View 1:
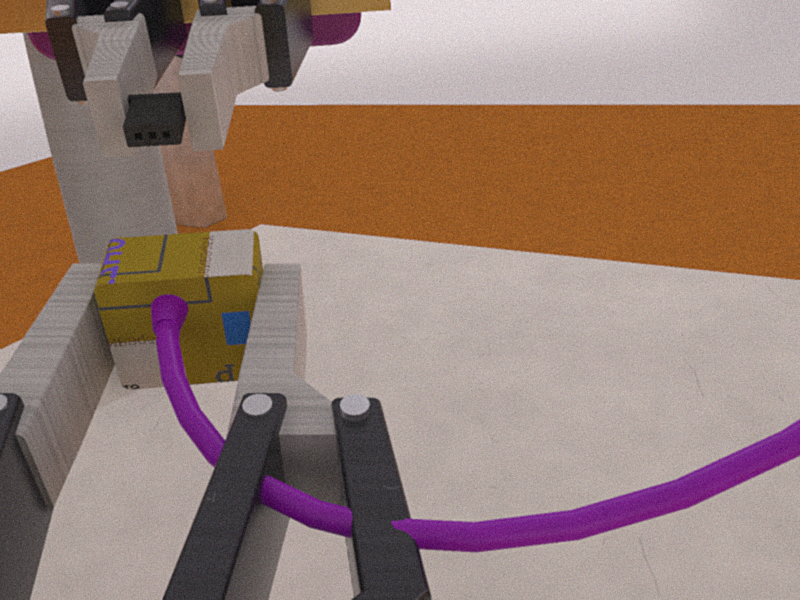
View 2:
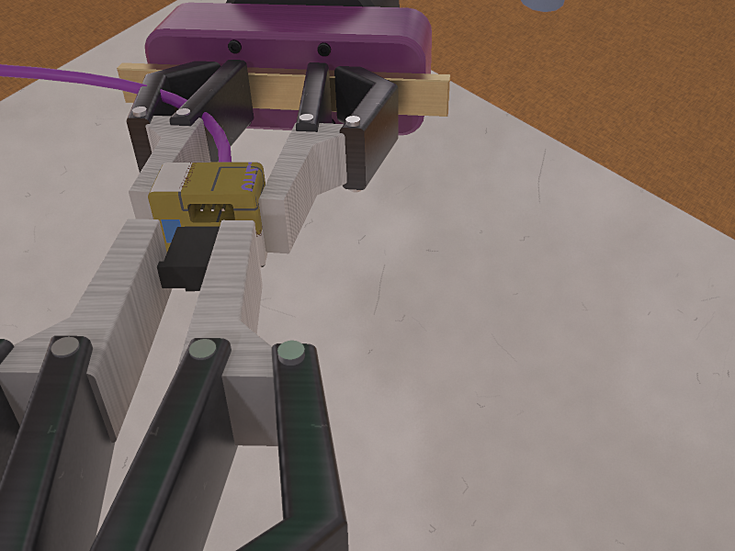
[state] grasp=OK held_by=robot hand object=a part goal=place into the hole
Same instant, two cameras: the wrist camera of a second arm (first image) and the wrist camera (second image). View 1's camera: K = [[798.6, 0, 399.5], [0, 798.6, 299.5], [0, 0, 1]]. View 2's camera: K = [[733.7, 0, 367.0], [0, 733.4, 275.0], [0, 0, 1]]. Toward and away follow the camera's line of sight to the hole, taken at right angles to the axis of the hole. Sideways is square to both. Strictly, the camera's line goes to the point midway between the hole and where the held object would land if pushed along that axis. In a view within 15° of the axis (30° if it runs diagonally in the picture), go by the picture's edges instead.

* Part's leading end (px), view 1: (152, 135)
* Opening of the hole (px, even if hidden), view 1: (178, 260)
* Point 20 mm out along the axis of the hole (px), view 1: (186, 209)
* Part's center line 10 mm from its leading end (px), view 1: (157, 115)
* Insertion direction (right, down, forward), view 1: [0.12, 0.61, -0.78]
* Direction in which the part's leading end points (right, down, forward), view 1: [0.12, 0.62, -0.78]
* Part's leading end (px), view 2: (204, 235)
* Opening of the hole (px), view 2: (211, 213)
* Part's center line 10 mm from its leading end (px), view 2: (195, 261)
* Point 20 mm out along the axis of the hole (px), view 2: (196, 257)
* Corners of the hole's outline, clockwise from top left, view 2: (186, 204), (232, 203), (235, 222), (190, 222)
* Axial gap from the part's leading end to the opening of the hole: 29.4 mm
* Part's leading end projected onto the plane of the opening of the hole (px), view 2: (226, 169)
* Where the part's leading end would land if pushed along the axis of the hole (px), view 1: (133, 203)

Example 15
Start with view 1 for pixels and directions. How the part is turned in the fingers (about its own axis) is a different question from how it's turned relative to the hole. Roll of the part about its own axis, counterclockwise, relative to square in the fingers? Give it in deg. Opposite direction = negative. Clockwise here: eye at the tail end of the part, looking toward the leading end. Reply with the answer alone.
1

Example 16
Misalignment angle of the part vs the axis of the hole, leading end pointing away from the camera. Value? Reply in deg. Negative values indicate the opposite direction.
0

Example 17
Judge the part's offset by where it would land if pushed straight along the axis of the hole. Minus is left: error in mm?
-10.6 mm

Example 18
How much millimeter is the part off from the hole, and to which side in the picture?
10.6 mm to the left

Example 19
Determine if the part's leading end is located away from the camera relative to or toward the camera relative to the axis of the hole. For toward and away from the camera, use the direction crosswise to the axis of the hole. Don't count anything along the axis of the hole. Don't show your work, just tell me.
Toward

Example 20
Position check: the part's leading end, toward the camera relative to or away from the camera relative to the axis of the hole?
Toward
